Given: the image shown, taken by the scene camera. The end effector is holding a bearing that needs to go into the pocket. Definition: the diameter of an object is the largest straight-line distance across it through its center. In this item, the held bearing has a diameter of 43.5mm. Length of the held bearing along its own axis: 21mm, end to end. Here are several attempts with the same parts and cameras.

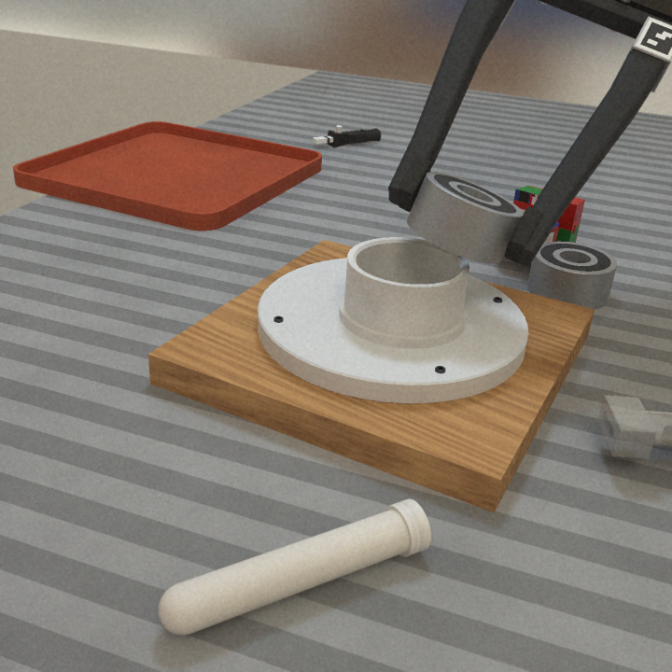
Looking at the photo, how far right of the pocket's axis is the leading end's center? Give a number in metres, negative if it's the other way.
+0.0180
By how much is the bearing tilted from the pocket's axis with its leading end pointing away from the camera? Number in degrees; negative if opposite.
-6
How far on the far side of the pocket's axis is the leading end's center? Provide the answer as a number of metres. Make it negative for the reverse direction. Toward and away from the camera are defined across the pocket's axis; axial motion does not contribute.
+0.0114
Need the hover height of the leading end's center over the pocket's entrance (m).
0.0071 m

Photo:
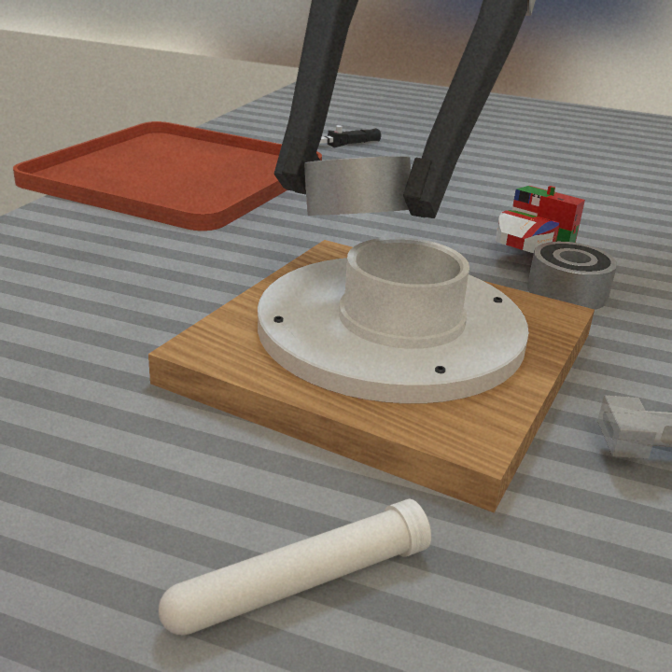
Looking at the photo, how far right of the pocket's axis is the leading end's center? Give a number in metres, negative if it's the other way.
-0.0219
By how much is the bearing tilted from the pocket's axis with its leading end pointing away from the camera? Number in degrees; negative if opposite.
-19
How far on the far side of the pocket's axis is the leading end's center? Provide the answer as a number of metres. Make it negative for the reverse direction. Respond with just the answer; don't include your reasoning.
+0.0061
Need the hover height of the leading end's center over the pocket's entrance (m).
0.0171 m

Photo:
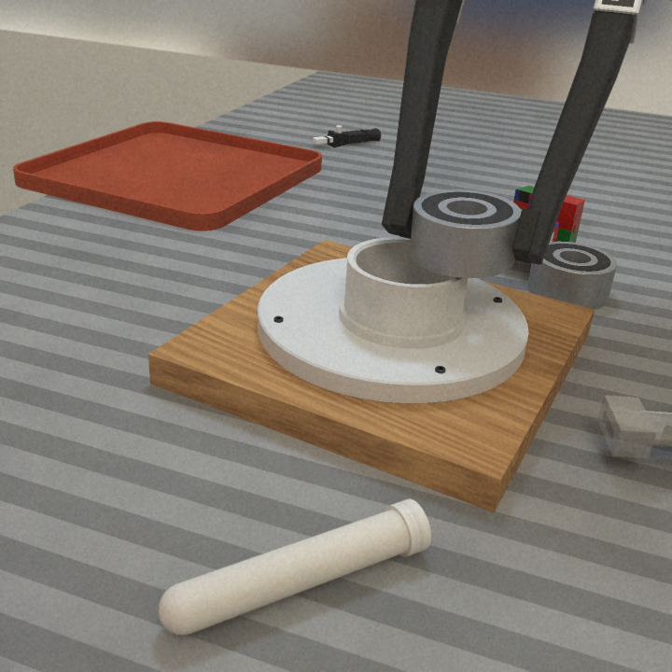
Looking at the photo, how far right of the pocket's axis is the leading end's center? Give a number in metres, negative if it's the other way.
+0.0219
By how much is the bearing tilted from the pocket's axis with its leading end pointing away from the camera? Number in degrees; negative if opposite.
+1
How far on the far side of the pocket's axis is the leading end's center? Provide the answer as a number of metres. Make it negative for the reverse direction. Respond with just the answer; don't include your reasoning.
+0.0051
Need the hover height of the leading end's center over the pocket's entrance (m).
0.0029 m

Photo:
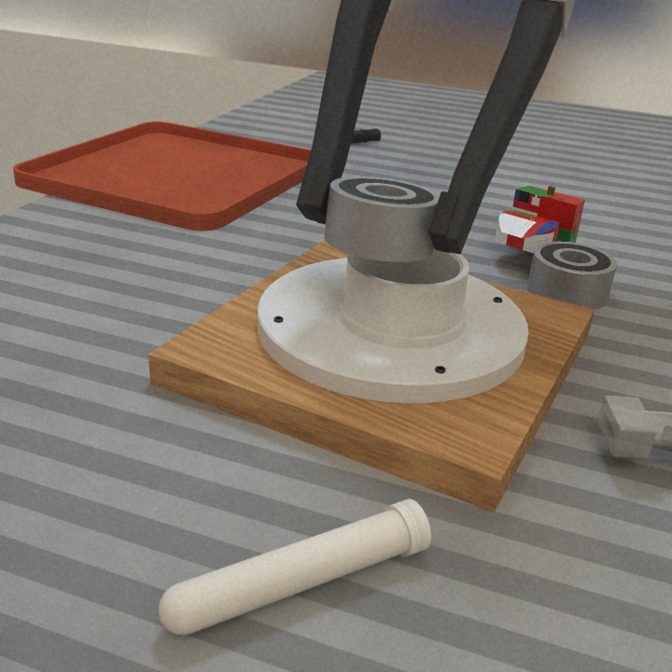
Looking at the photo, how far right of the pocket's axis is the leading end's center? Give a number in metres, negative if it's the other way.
-0.0127
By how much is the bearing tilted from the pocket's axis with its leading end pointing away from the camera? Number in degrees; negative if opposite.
-5
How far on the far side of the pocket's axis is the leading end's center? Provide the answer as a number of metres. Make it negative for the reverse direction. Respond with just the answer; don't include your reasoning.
-0.0139
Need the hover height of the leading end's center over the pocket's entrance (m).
0.0122 m

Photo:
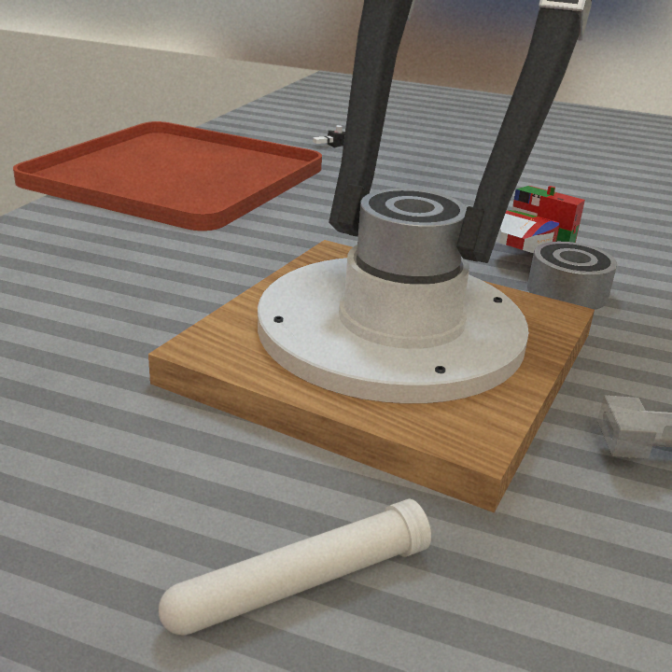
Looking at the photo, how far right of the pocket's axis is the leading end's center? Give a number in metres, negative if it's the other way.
0.0000
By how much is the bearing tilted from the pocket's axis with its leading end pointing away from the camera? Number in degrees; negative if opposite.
0
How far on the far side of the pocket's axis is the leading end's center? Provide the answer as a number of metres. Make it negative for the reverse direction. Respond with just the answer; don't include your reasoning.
0.0000
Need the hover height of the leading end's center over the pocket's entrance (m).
0.0029 m

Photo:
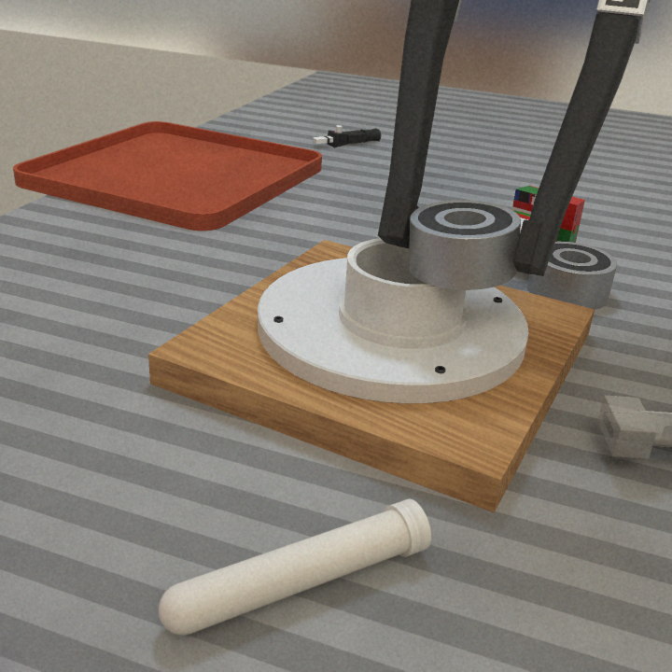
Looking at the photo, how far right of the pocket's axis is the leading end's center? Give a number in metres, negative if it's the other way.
+0.0224
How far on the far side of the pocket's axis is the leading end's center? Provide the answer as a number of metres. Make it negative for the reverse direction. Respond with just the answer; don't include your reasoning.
-0.0050
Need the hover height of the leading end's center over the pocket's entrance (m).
0.0020 m

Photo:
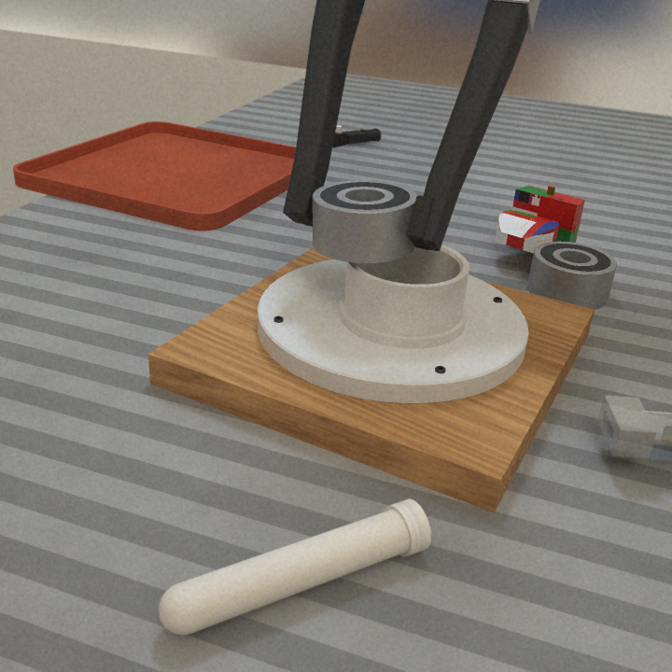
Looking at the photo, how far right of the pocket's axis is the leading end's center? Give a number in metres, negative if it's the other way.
-0.0191
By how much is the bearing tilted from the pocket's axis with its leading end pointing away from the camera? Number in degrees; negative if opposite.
-1
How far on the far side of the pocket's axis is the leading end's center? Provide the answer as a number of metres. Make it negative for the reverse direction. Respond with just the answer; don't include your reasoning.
+0.0061
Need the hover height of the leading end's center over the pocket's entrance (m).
0.0033 m
